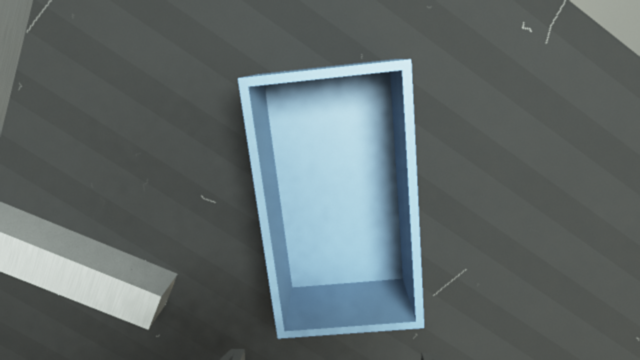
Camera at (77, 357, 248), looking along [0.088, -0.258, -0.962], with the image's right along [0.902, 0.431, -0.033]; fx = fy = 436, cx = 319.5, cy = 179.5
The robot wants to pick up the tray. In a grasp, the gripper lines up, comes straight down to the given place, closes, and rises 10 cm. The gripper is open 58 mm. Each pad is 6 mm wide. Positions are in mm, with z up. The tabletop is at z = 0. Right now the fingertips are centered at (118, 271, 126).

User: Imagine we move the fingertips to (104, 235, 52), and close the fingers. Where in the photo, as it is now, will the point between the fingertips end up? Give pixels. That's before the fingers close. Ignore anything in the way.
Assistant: (277, 304)

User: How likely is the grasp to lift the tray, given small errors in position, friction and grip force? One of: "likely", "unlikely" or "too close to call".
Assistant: unlikely
